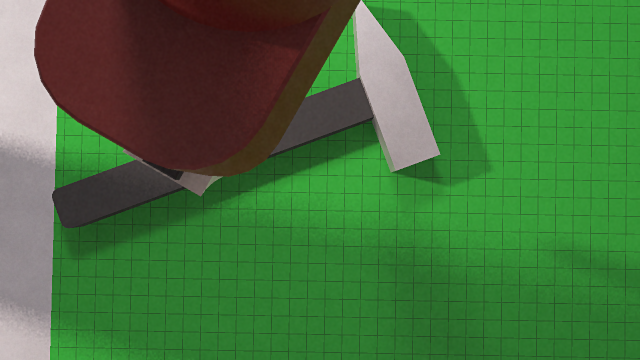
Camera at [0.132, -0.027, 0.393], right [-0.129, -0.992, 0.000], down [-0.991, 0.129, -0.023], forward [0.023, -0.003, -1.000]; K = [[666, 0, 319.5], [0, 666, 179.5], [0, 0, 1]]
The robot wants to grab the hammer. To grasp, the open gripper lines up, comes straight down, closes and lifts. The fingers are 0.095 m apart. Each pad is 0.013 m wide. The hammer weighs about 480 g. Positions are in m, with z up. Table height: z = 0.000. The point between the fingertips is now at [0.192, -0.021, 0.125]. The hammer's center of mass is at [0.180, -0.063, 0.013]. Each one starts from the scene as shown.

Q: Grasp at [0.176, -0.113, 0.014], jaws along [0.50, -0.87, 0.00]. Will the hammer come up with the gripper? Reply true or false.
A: false

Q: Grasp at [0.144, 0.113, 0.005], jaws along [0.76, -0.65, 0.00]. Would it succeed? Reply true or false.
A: false
